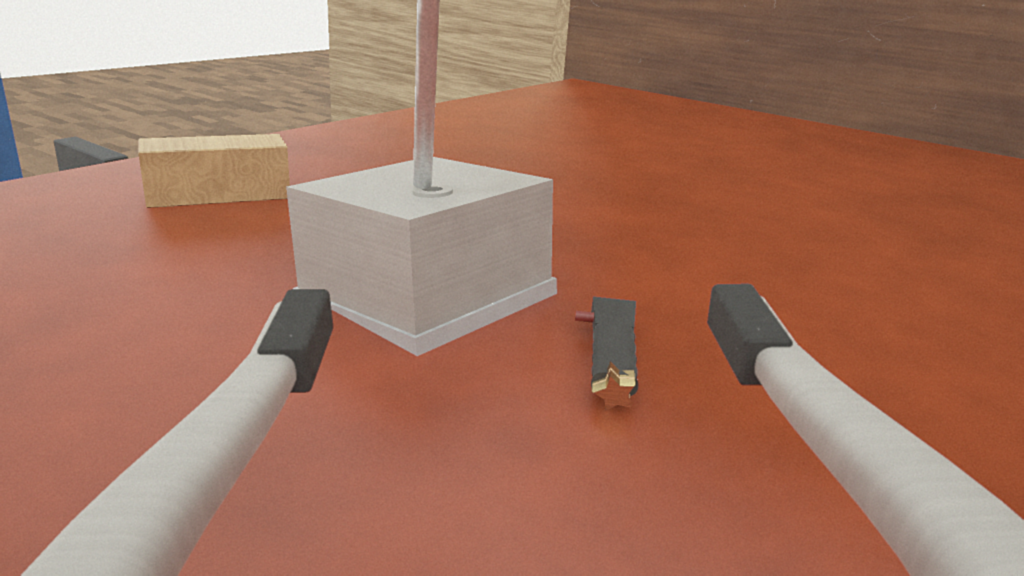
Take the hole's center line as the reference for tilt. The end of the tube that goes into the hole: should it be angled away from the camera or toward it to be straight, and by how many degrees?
Toward the camera, 19°

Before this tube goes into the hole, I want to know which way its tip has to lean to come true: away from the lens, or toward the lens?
Toward the lens

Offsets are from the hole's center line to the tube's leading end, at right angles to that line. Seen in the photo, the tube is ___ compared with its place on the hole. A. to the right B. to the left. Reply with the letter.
B

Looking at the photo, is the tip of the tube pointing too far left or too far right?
It's pointing too far left.

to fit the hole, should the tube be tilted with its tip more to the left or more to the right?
right

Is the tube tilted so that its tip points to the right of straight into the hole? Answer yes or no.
no
